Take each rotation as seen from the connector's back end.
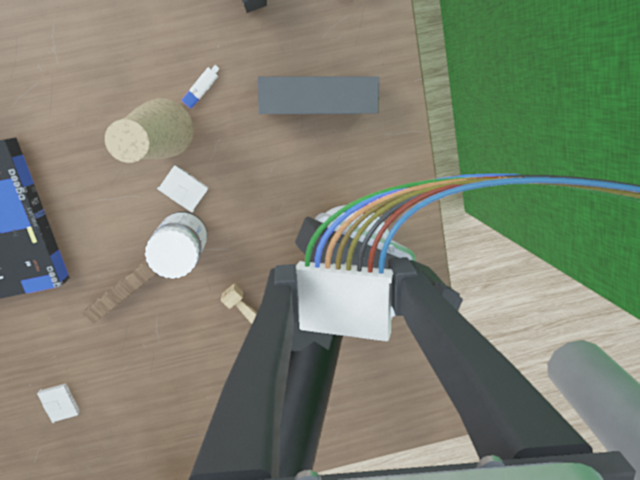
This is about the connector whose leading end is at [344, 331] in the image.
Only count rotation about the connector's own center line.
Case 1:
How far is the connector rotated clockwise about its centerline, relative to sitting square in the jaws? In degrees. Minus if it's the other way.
+20.5
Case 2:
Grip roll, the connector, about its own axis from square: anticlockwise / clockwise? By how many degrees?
clockwise, 20.5 degrees
